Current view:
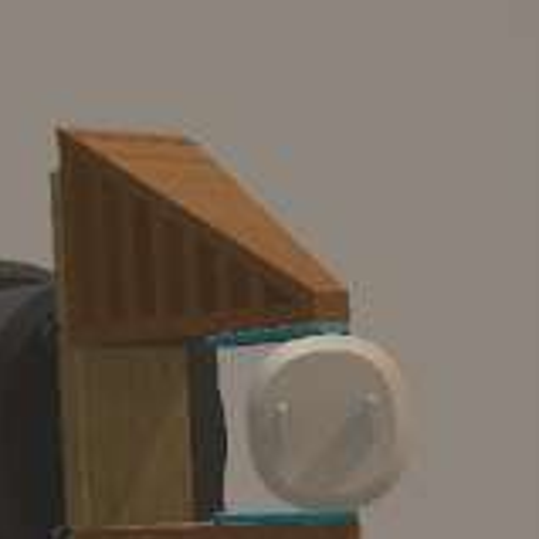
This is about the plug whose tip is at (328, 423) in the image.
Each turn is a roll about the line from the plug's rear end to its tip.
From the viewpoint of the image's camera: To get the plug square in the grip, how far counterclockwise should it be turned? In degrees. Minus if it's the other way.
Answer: -2.4

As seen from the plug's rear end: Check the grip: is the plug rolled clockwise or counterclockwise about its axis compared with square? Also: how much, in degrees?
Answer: 2.4° clockwise
